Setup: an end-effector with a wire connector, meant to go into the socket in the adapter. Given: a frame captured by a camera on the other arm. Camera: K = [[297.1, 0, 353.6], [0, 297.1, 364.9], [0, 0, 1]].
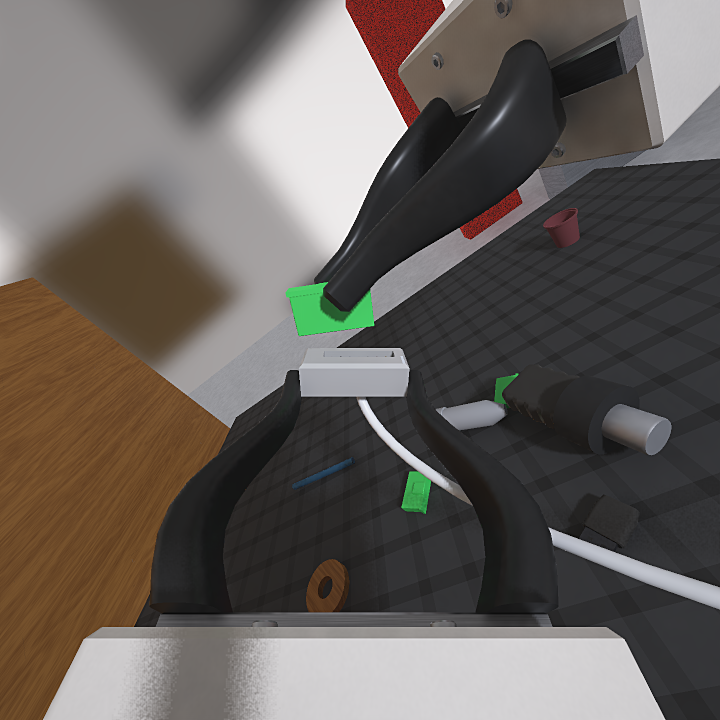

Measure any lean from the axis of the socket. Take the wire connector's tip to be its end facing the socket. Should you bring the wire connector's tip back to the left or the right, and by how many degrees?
The left, 8°
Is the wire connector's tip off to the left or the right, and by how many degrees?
The right, 8°
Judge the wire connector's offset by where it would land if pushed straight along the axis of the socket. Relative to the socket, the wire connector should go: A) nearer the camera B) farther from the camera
B
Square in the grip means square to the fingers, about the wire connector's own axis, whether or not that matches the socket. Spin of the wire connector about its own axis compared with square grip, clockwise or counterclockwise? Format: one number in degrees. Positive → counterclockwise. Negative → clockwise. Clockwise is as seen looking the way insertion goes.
-17
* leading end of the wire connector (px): (336, 328)
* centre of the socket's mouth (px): (358, 353)
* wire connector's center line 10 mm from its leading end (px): (332, 306)
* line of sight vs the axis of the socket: 66 deg
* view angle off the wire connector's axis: 70 deg
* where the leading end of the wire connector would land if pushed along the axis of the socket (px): (337, 358)
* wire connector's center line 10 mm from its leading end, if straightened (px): (335, 305)
